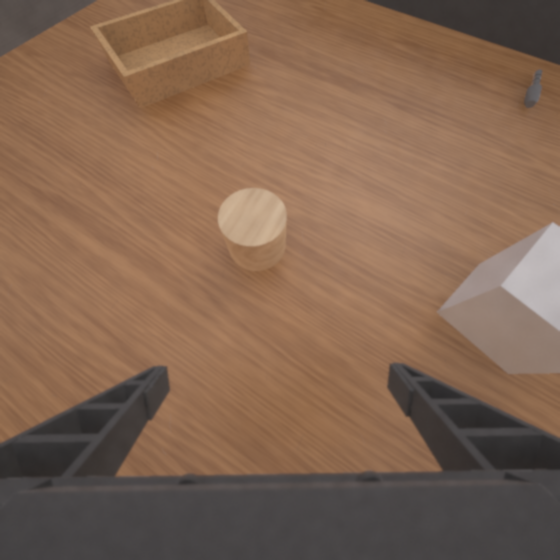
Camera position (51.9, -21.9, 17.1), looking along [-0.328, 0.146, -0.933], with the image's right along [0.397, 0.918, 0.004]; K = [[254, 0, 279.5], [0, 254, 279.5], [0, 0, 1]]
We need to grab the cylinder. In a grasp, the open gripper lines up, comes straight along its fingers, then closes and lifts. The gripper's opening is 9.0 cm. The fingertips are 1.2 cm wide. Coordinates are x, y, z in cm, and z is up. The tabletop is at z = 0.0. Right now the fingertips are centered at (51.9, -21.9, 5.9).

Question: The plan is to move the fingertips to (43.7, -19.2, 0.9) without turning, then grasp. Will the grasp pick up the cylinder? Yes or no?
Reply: Yes

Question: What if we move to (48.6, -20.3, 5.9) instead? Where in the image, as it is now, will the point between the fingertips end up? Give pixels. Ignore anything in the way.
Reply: (283, 292)

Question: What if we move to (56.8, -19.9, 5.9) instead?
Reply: (383, 487)

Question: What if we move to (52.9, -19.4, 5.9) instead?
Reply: (344, 374)

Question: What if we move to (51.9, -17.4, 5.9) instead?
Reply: (372, 333)

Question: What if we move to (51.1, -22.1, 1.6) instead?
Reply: (270, 364)

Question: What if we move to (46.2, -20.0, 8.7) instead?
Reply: (267, 213)
